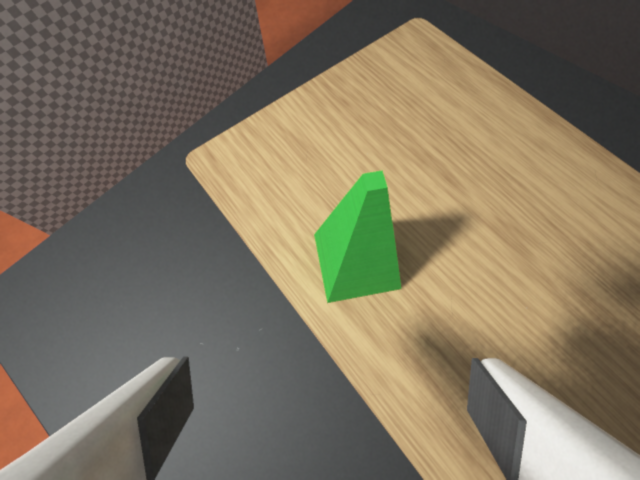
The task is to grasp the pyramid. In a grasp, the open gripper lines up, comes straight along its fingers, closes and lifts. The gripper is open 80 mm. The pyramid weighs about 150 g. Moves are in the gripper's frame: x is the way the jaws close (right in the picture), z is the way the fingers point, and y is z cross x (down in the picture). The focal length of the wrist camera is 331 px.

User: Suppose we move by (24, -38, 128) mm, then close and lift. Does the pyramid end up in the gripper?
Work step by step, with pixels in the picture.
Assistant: Open fingertips: (302, 202) and (428, 201)
Their height above the table: 68 mm
Way in: clear.
The fingers overlap it by 51 mm from their tips.
Width at the pads: 32 mm
Once gripped, the pads press on it about 15° from head-on.
Weight: about 150 g
Center of mass: (359, 244)
The pads can hold that.
Answer: Yes

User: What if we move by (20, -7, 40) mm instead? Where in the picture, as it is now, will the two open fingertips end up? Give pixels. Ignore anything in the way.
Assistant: (279, 303) and (480, 303)

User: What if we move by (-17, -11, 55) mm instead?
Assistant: (201, 281) and (380, 281)
